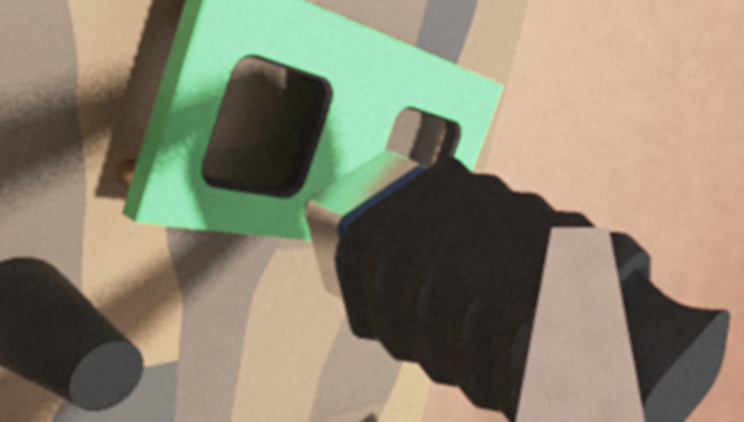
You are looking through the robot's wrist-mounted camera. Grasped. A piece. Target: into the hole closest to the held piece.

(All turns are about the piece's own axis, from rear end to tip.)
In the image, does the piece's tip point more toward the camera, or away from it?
Away

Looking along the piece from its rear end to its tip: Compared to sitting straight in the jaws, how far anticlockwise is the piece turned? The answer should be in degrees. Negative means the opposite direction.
0
